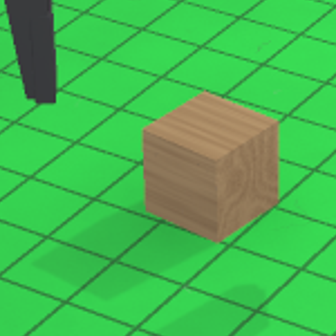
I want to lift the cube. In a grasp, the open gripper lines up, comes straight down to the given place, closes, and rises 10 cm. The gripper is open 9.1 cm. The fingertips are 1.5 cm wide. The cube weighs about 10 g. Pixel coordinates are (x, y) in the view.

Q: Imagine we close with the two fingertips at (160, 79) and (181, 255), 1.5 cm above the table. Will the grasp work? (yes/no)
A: no
